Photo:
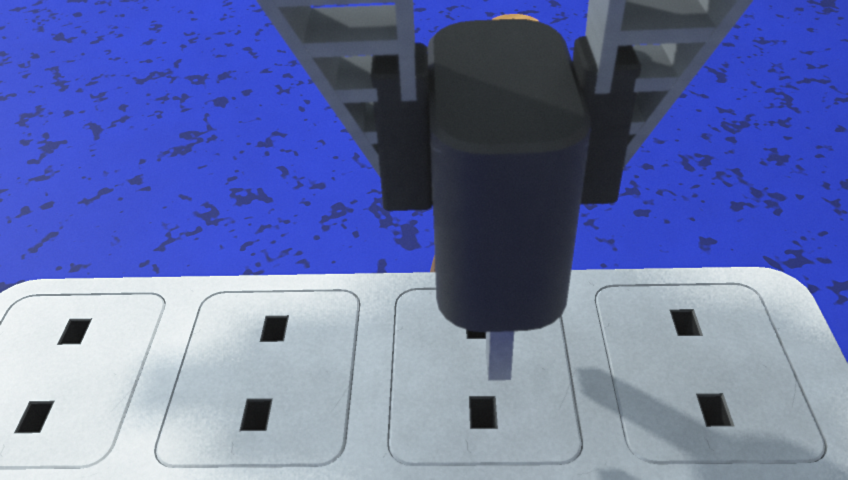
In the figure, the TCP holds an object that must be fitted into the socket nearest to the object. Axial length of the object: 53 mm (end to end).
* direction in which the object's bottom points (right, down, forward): [0.04, 0.74, 0.67]
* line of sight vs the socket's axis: 38.5°
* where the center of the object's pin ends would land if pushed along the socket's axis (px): (491, 366)
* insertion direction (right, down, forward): [0.04, 0.74, 0.67]
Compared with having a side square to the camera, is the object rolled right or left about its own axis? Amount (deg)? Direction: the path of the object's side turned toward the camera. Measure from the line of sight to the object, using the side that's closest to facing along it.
right, 6.3°
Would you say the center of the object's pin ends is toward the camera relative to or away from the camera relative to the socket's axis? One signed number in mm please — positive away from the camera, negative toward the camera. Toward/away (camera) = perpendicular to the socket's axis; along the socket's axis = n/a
+0.2
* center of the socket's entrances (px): (480, 366)
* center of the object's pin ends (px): (493, 321)
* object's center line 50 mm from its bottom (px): (502, 90)
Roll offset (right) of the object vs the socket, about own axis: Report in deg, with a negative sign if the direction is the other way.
+1.3
